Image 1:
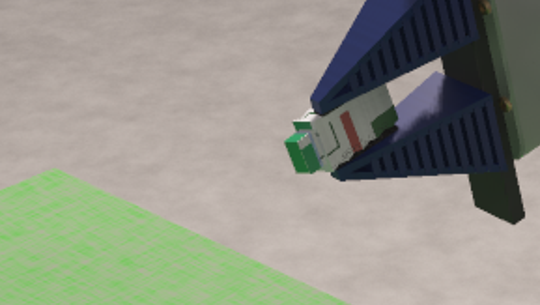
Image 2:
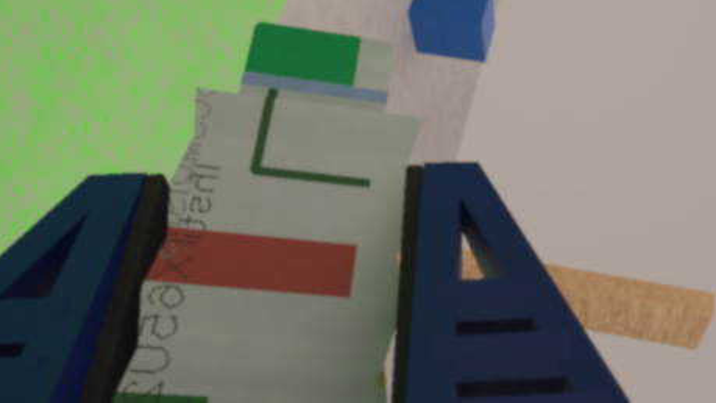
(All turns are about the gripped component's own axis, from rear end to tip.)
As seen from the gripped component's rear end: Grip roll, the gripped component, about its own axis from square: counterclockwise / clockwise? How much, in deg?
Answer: clockwise, 13°
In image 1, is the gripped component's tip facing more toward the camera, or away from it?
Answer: toward
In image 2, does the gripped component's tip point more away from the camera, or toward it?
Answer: away
